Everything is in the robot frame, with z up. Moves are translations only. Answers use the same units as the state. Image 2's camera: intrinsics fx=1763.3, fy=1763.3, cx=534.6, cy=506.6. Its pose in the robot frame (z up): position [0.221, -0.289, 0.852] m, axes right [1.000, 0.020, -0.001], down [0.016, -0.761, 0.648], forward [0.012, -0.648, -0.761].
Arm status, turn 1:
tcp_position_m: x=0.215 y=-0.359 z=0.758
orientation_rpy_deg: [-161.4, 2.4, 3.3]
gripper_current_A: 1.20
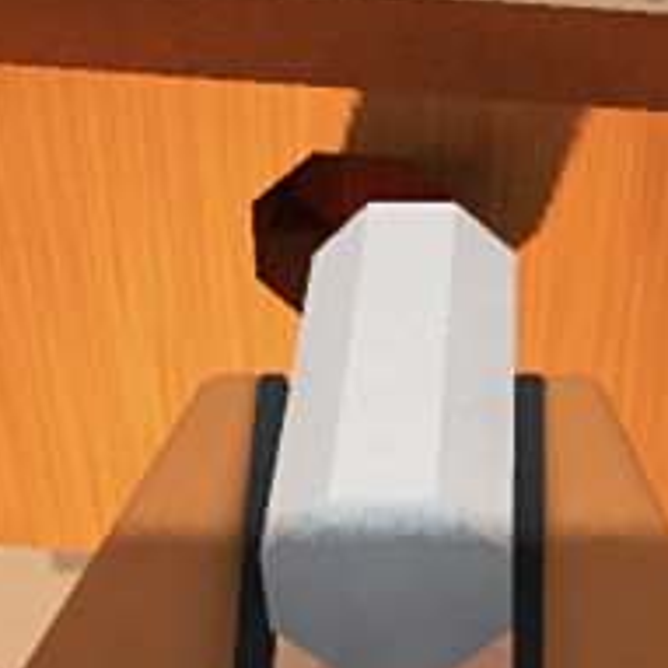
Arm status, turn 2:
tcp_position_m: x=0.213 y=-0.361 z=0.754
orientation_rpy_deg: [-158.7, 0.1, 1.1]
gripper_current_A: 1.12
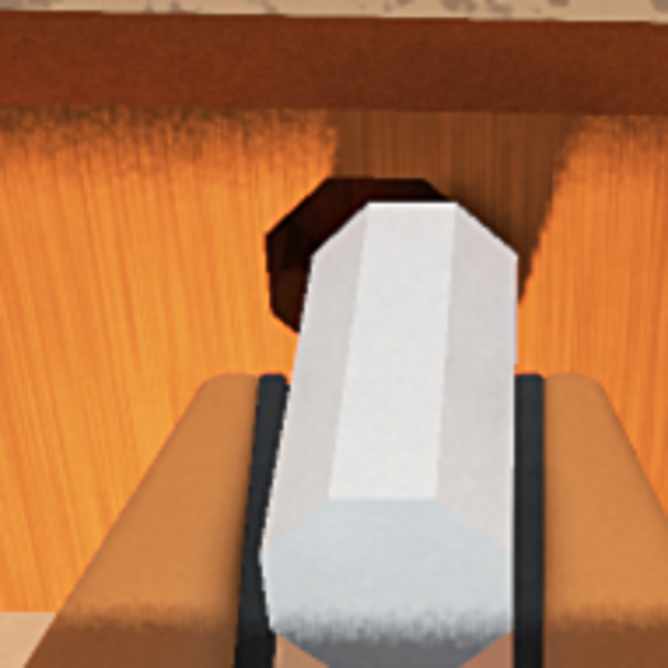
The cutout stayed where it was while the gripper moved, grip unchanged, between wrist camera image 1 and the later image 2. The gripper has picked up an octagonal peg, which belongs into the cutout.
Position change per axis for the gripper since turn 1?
x=-0.002 y=-0.002 z=-0.004
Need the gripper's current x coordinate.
0.213
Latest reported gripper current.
1.12 A
